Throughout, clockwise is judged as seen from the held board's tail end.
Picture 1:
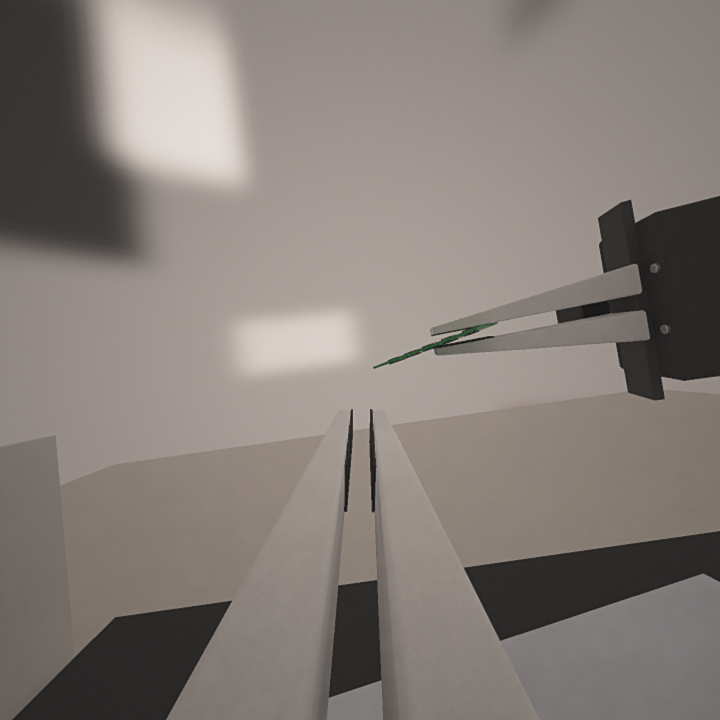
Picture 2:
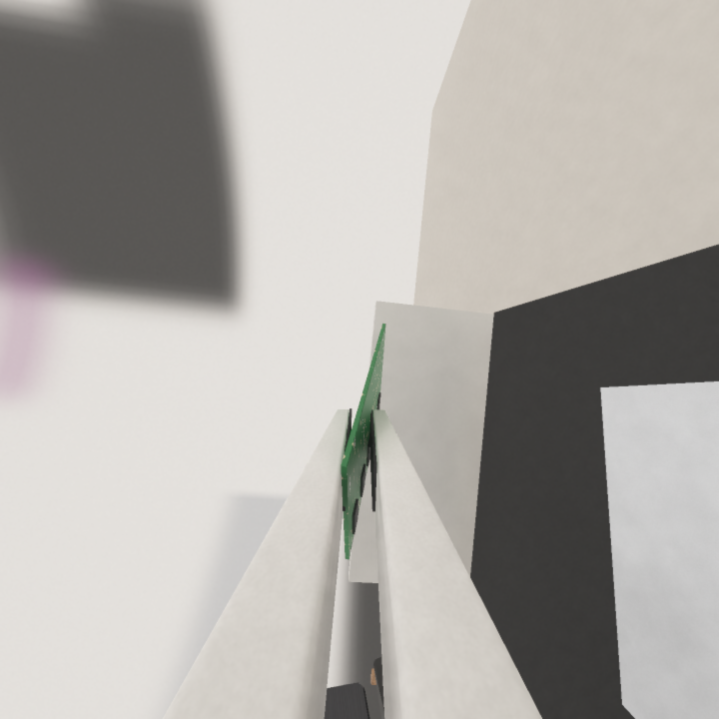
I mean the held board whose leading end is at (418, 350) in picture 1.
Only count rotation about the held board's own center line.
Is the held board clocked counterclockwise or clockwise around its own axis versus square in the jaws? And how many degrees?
11 degrees clockwise

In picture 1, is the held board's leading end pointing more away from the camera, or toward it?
toward

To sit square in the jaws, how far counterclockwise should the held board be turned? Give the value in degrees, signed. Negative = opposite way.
11
